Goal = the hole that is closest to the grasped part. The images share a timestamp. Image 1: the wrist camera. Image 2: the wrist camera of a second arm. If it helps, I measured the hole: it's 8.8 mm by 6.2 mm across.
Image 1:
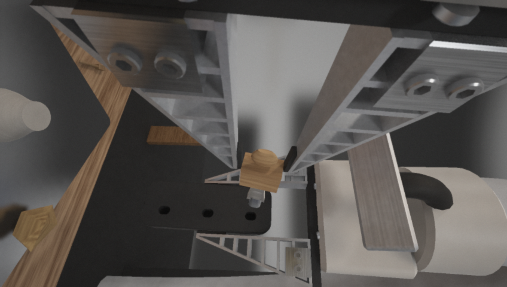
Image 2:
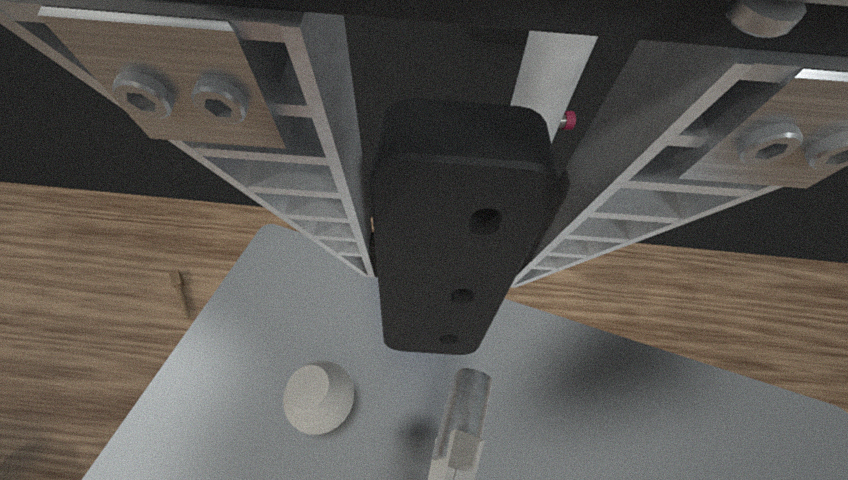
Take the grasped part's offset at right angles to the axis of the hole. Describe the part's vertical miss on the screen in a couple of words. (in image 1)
Too far up
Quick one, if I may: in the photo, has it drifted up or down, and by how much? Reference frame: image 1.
Up, 3.4 mm
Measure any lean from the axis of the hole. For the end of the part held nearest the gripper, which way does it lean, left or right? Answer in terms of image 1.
right
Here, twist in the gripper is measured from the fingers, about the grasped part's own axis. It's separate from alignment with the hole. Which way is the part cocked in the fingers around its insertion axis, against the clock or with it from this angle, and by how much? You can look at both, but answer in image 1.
With the clock, 9°
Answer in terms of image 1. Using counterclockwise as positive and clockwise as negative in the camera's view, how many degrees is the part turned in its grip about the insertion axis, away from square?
-9°
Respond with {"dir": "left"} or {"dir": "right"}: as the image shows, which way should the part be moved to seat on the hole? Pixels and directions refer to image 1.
{"dir": "left"}
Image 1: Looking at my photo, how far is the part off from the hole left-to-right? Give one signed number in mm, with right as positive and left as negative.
+1.1 mm
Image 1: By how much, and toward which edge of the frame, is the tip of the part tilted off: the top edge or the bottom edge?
15° toward the bottom edge
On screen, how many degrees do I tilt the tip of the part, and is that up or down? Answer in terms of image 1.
15°, up
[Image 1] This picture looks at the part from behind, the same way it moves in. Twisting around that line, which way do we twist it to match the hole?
Counterclockwise.
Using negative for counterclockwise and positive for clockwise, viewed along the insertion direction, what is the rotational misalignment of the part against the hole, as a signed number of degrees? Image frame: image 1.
+9°
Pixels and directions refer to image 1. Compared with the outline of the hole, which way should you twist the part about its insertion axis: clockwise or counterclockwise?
Twist it counterclockwise.
